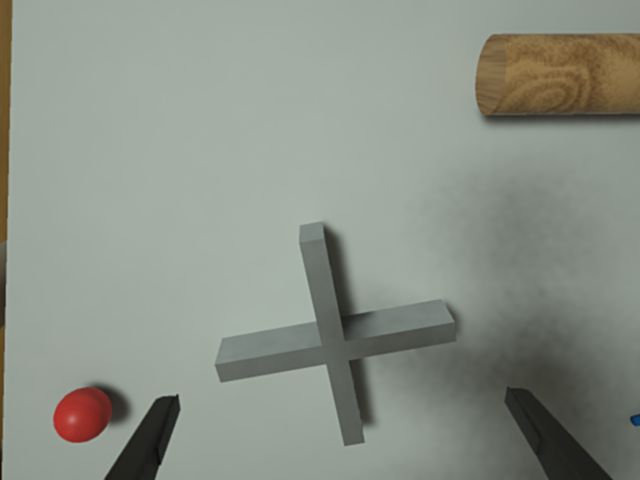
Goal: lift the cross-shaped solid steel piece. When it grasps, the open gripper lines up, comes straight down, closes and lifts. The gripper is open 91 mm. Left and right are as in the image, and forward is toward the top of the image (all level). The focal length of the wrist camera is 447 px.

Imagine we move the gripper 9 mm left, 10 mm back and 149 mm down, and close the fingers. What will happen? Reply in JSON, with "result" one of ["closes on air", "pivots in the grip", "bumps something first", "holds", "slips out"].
{"result": "pivots in the grip"}

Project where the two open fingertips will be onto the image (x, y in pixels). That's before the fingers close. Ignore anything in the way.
(232, 237) and (385, 235)
